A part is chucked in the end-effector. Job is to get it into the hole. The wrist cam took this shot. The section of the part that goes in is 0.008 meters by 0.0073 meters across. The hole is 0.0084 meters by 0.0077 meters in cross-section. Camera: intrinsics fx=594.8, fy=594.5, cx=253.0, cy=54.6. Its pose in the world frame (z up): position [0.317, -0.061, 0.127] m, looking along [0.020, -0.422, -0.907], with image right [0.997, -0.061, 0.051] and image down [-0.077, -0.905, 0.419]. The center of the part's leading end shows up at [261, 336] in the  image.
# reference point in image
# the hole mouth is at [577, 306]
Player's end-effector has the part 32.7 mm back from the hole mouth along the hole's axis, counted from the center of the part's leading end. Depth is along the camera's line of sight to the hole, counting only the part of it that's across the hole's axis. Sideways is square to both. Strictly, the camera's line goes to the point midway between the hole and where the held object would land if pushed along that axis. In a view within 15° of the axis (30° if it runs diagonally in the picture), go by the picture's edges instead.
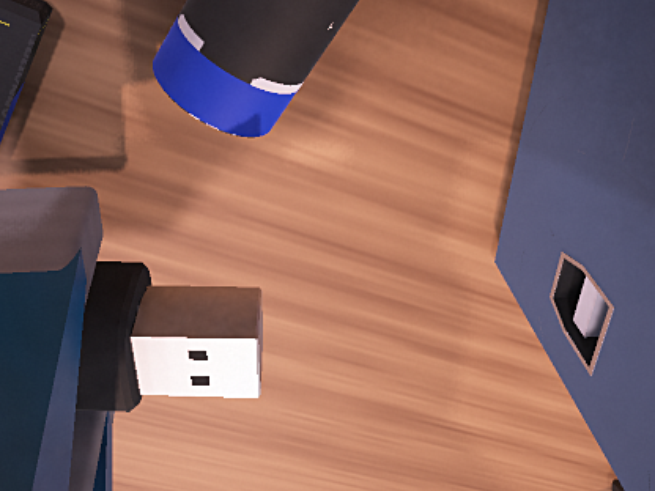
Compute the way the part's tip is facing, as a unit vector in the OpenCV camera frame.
[1.00, -0.01, -0.06]

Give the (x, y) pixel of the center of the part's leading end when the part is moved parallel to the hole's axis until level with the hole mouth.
[582, 320]

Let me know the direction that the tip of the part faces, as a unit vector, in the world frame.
[0.99, -0.03, 0.10]

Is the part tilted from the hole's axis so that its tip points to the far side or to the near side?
Near side

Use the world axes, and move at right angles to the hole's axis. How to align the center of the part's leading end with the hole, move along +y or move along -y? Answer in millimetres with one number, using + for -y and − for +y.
-0.7

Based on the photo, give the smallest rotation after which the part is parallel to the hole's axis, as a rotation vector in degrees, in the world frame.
[0, 6, -1]

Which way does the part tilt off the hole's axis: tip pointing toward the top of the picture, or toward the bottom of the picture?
Down

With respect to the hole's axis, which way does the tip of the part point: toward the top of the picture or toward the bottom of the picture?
Down
